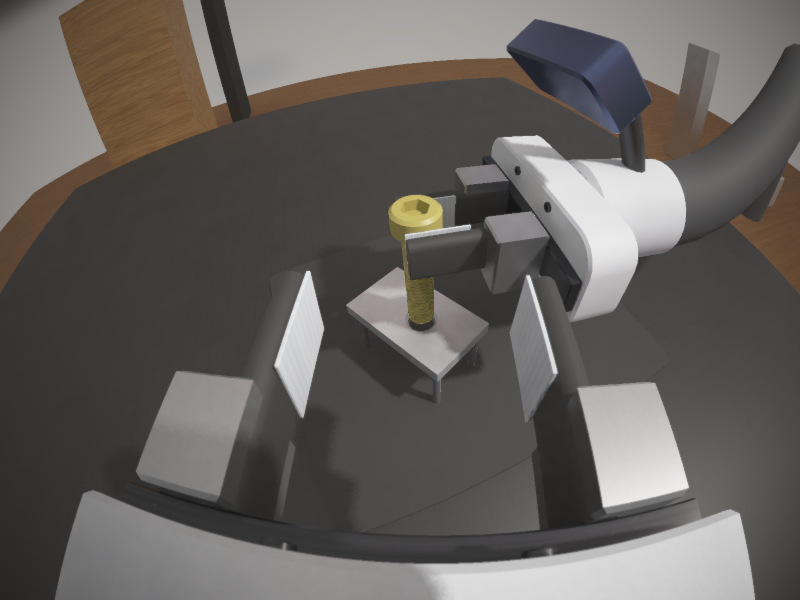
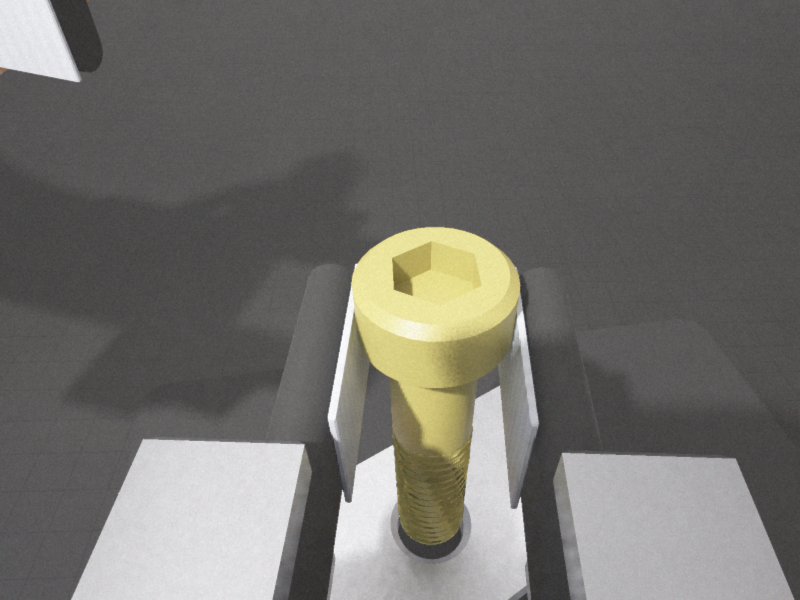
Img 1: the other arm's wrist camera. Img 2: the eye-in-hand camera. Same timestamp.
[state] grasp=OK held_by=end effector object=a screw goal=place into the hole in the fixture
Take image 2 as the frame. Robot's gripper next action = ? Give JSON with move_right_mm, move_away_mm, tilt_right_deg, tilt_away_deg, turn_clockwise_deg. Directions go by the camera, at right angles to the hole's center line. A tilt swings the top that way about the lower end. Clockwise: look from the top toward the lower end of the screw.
{"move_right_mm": 0.3, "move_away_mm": 0.1, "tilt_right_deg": 2, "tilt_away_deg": 0, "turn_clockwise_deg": 0}

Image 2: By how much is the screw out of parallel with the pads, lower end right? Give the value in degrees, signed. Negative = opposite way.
0
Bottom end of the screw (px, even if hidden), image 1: [421, 314]
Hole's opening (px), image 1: [421, 318]
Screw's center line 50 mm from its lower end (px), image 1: [417, 252]
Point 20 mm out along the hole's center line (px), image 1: [420, 296]
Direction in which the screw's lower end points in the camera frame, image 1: [0.08, 0.65, 0.75]
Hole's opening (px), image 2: [430, 522]
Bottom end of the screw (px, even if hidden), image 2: [430, 513]
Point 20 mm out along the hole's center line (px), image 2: [434, 482]
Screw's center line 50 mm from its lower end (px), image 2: [433, 387]
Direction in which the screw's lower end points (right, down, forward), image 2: [0.02, 0.72, 0.70]
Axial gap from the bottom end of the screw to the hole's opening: 4.7 mm
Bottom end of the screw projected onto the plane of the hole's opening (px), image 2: [429, 522]
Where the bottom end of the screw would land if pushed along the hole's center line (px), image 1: [421, 319]

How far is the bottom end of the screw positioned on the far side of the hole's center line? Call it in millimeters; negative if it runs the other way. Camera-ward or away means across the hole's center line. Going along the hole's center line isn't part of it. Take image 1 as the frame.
-0.3

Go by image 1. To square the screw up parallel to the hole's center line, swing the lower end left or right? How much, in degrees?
0°
